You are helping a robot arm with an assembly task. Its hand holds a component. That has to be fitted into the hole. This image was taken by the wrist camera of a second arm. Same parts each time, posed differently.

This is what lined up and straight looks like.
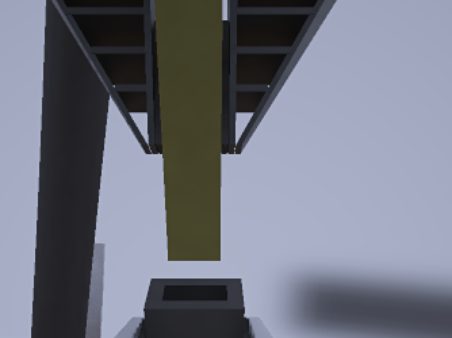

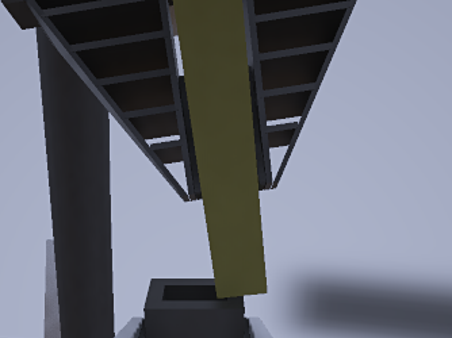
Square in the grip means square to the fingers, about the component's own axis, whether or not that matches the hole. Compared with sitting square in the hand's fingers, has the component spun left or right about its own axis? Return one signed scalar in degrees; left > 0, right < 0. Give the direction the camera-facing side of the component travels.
5

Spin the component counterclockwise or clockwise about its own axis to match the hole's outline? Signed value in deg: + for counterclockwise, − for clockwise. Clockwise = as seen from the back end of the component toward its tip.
2
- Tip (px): (242, 291)
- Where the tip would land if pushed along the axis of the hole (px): (242, 295)

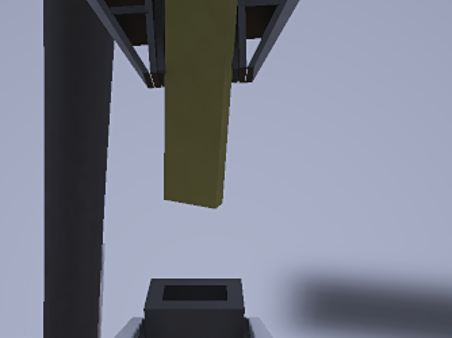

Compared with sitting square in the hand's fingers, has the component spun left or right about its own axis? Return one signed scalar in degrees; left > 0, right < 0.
21

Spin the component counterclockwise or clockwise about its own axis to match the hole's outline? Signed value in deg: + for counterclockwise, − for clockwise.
21
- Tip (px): (193, 201)
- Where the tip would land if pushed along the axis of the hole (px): (195, 295)

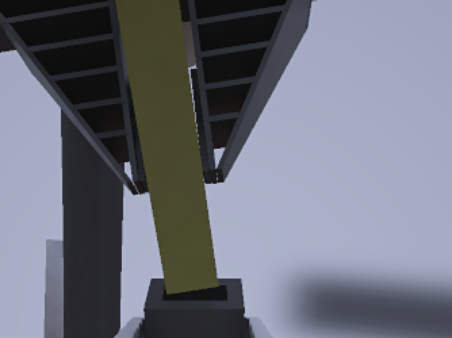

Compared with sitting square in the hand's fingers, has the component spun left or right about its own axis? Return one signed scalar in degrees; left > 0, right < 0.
-6

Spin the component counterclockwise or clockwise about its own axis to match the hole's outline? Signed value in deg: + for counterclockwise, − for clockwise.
-6
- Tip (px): (192, 288)
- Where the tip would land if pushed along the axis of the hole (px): (192, 301)

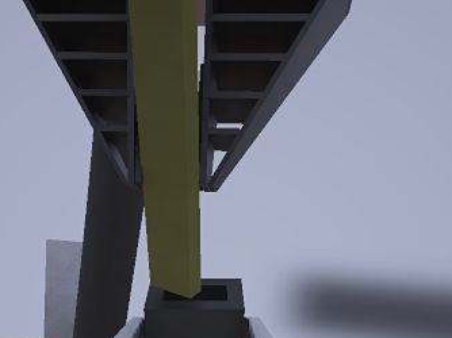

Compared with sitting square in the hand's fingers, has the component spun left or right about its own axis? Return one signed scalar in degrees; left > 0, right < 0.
26

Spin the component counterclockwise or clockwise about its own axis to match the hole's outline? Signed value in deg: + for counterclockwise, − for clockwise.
34
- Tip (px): (175, 288)
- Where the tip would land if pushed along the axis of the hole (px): (175, 294)

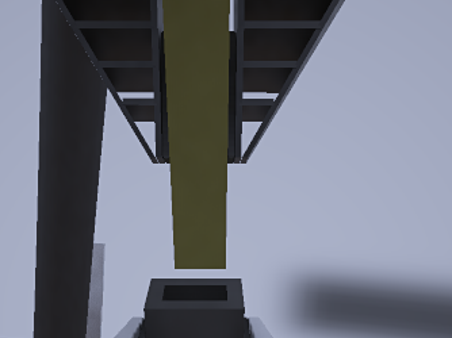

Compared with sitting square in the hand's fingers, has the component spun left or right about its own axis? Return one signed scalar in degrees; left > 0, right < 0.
0

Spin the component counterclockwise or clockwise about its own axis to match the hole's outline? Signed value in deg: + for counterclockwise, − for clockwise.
0
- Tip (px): (200, 265)
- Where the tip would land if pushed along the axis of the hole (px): (200, 291)

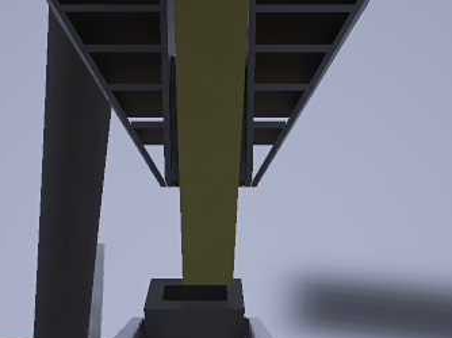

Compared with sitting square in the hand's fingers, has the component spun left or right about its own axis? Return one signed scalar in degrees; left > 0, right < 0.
-2

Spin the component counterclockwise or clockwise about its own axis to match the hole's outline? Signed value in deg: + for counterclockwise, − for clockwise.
-2
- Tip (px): (207, 279)
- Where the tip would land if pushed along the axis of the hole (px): (207, 291)

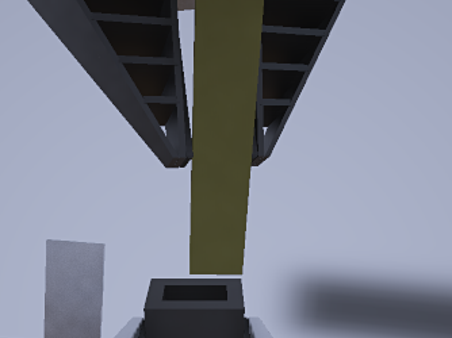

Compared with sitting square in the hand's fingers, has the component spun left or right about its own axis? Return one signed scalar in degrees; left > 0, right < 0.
14

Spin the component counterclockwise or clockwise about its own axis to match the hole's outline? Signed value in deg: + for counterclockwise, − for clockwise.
-4
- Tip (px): (215, 271)
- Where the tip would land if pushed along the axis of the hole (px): (215, 299)
